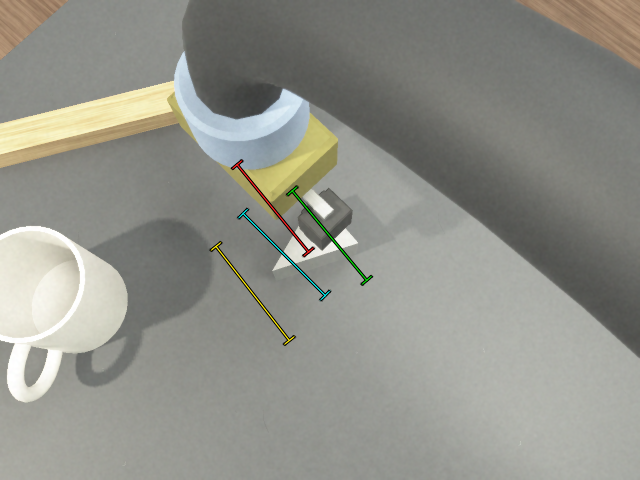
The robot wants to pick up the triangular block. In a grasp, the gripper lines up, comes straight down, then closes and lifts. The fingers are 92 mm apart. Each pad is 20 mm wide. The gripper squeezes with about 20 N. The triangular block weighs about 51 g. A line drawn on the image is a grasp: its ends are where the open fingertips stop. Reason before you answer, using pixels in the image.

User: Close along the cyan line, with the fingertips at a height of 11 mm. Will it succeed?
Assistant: Open fingertips: (243, 213) and (325, 295)
Way in: clear.
The fingers overlap it by 27 mm from their tips.
Width at the pads: 20 mm
Once gripped, the pads press on it about 20° from head-on.
Weight: about 51 g
Center of mass: (316, 242), 23 mm horizontally from the middle of where it's gripped
The pads can hold that.
Answer: Yes
